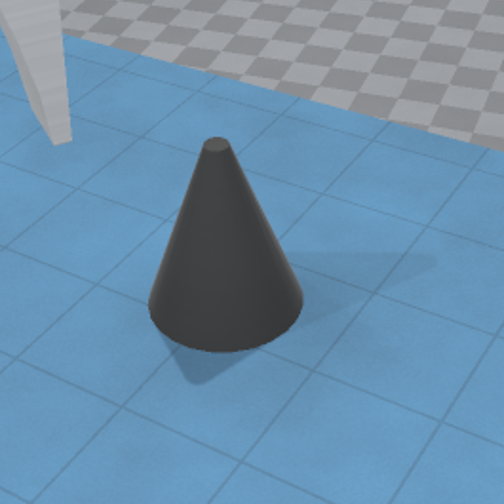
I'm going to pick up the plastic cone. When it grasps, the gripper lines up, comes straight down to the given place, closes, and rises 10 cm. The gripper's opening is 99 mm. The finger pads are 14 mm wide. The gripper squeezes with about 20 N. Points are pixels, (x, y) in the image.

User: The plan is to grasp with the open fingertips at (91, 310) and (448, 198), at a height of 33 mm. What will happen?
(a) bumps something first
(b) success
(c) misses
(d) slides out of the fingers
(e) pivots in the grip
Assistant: c
